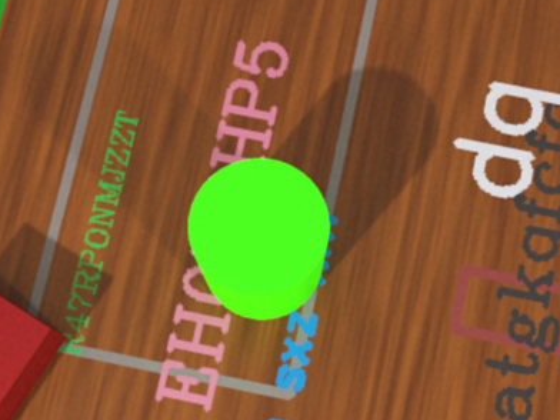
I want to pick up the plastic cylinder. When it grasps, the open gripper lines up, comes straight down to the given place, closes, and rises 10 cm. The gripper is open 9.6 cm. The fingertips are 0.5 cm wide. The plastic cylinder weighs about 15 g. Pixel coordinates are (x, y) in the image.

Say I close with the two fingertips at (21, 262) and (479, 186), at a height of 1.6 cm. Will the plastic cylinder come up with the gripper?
Yes.
